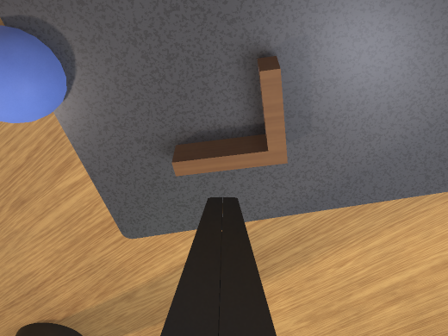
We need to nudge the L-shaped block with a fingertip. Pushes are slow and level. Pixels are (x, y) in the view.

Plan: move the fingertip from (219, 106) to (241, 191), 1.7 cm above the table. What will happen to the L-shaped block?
It slides, and turns counterclockwise by about 20° (seen from above).
